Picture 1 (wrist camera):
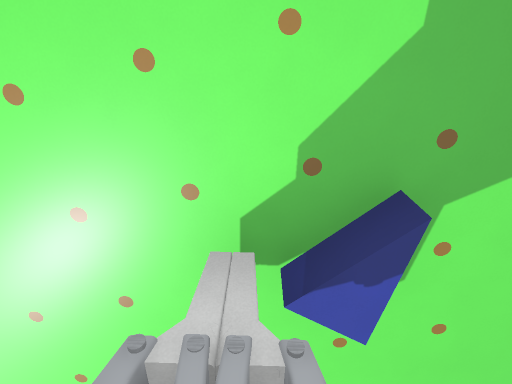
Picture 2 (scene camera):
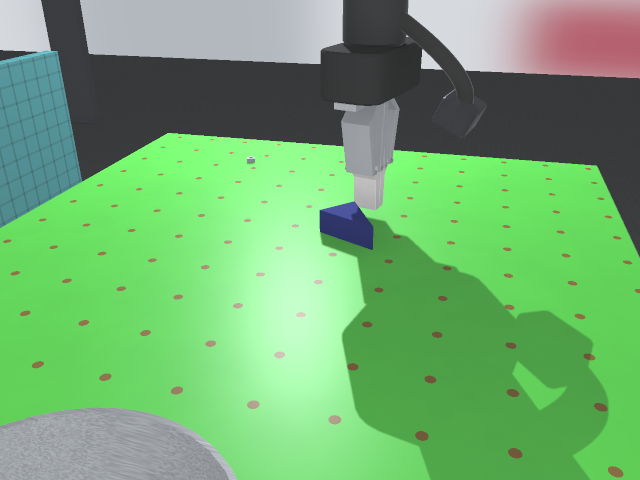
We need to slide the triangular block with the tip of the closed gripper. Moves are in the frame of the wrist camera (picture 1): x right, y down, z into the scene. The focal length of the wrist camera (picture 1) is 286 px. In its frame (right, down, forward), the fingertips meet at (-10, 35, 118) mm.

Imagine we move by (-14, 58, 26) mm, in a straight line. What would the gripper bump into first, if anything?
Nothing
